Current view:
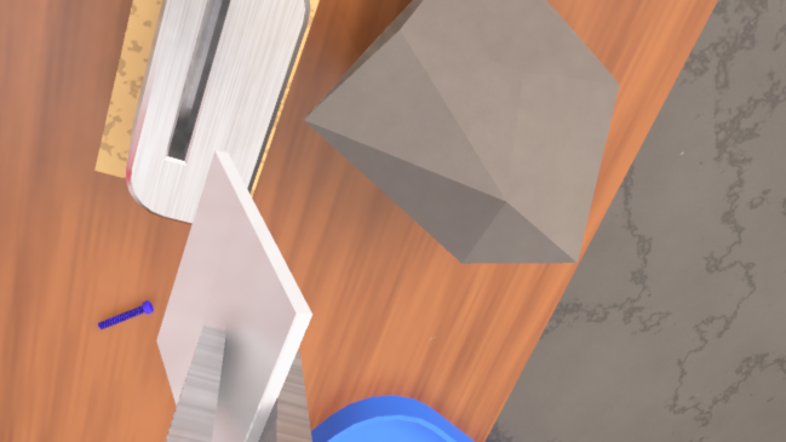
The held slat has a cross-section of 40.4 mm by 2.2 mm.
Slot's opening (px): [199, 74]
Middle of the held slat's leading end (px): [189, 252]
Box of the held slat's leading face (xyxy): [156, 149, 227, 340]
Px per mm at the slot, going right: 4.8
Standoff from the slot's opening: 50.4 mm
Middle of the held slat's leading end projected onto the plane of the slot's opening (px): [191, 135]

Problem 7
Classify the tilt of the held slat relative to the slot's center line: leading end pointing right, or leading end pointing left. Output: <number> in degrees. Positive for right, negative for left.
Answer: -12.5

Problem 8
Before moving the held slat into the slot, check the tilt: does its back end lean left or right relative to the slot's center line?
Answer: Right

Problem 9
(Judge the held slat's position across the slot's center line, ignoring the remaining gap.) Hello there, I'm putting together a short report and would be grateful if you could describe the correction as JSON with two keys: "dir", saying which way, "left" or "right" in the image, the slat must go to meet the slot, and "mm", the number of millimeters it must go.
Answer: {"dir": "right", "mm": 1.8}

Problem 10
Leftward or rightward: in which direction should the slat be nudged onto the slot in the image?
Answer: Rightward

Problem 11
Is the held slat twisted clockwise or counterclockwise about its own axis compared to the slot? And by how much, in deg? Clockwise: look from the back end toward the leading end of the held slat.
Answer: 0.0 deg

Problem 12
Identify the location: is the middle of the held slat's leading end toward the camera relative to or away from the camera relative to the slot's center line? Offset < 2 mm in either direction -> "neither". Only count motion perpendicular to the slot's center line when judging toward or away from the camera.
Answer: Away

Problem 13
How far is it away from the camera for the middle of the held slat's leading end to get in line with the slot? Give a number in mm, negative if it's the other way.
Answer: -14.2

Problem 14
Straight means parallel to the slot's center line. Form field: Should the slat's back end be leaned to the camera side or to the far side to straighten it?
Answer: The back end should be leaned 3.5° to the camera side.

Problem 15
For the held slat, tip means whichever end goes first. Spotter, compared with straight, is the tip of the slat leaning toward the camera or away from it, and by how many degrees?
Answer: Toward the camera, 3.5°
